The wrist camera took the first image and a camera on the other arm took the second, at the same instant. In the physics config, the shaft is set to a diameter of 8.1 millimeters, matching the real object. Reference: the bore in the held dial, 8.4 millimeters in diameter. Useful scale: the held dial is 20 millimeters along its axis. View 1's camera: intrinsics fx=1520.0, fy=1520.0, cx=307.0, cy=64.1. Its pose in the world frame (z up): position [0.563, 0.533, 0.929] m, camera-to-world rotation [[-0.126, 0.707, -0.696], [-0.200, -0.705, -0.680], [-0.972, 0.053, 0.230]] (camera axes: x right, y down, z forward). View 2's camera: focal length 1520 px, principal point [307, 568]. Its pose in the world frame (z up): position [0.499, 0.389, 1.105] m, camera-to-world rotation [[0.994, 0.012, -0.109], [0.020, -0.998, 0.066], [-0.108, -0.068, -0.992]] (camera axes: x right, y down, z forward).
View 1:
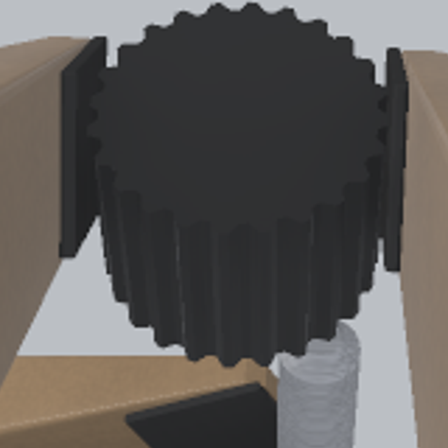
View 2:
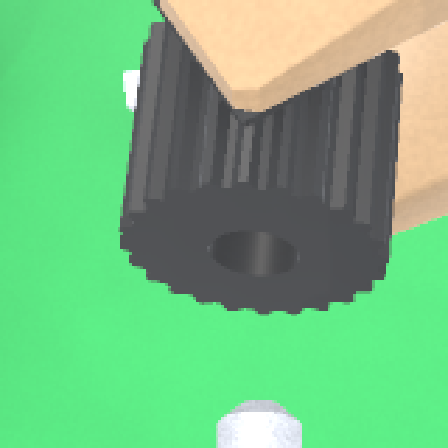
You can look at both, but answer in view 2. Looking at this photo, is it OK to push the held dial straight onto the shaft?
Not yet. Tilt the held dial's tail end 4° left, pivoting on its leading end. Move the held dial 1 mm right and 7 mm away from the camera. Then slide it straight on.
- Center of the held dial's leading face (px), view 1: [242, 249]
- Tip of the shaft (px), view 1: [320, 337]
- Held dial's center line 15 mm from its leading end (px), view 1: [239, 146]
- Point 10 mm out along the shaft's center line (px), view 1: [322, 273]
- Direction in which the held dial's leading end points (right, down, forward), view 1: [-0.02, 0.67, 0.74]
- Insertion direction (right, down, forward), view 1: [-0.02, 0.72, 0.70]
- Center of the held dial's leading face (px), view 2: [254, 254]
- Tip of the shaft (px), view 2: [260, 408]
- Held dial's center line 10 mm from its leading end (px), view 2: [263, 158]
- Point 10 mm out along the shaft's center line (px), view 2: [263, 312]
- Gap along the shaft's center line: 12 mm
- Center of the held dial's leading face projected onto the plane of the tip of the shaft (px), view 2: [250, 376]
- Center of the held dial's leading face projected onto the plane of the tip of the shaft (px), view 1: [243, 328]
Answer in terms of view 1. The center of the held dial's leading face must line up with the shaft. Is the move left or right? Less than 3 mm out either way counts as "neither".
Right
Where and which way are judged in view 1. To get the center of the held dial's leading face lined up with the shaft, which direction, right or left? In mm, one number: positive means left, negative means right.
-7
